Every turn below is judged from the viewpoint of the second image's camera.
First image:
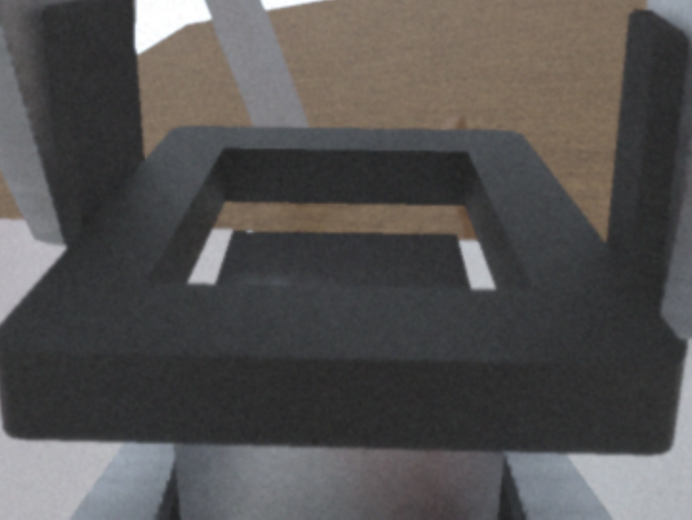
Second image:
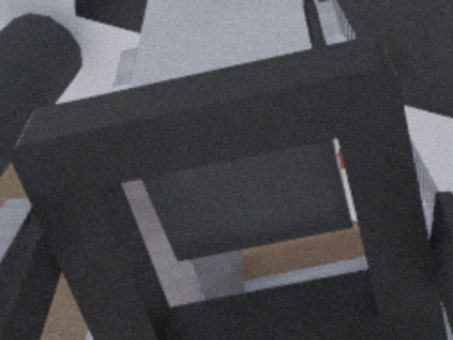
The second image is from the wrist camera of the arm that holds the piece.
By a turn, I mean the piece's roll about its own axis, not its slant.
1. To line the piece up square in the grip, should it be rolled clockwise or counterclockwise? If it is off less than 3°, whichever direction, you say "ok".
clockwise
